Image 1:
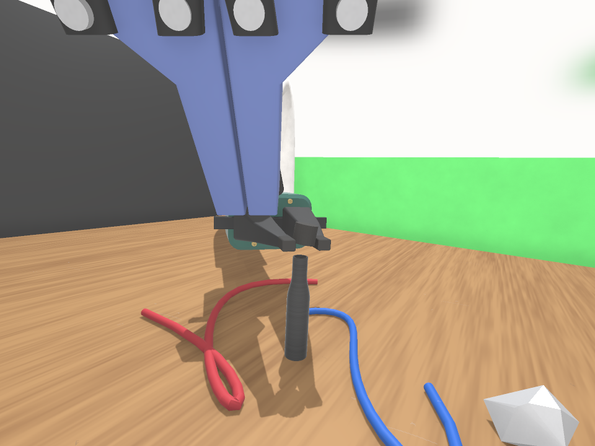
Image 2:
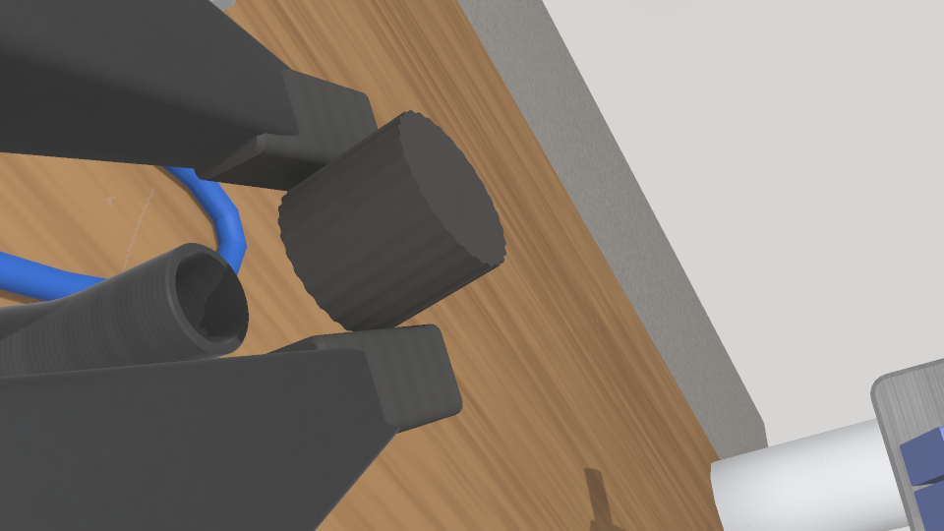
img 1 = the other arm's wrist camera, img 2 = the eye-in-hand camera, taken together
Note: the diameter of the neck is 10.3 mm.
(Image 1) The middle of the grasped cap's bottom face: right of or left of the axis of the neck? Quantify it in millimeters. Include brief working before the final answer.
Leading end at x=303, y=243, neck at x=300, y=256
Gap along the axis ≈ 10.2 mm
Pushed straight on, it lands at x=302, y=258
Its miss has a component of 2.0 px right
Scale that way ≈ 1.51 px/mm
Offset = 2.0 / 1.51 = 1.3 mm
Final answer: 1.3 mm right
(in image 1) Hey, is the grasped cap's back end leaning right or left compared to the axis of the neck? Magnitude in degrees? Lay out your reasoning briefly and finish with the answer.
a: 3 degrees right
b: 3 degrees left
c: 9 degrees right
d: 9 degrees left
Leading end at x=303, y=243
10 mm back along its center line: x=306, y=228
If it were straight, that would be at x=303, y=228
The difference has a component of 2.3 px right
At about 1.55 px/mm, that's 2.3 / 1.55 = 1.5 mm
Its back end leans asin(1.5 / 10) = 9° that way, so its leading end points left
Final answer: c
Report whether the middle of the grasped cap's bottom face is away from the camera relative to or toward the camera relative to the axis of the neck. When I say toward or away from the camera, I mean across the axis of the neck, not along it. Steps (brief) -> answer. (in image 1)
Image 1: leading end at x=303, y=243, neck at x=300, y=256
Image 2: leading end at x=337, y=261, neck at x=210, y=297
Let g be the gap along the axis, d the offset away from image 1's camera, and s the offset to the right in image 1
s ≈ 1.3 mm
In image 1 it looks 8.5 mm out along the axis: 0.97 g + 0.26 d = 8.5
In image 2 it looks 11.1 mm out along the axis: 0.8 g - 0.51 d + 0.32 s = 11.1
Solving: g = 10.1 mm, d = -5.1 mm
Final answer: Toward
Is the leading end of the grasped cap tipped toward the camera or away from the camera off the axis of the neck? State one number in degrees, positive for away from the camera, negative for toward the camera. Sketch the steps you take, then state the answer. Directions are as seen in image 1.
If it were straight, the grasped cap would be seen about 77° from end-on
It's seen about 80° from end-on
Its back end leans 80 - 77 = 3° away from the camera, so its leading end points toward the camera
Final answer: -3
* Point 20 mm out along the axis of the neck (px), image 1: x=301, y=227
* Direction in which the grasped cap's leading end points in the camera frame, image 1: [-0.20, 0.97, 0.11]
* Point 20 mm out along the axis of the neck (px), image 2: x=403, y=215
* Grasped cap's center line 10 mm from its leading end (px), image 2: x=428, y=204
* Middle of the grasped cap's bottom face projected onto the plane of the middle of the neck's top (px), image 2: x=247, y=299
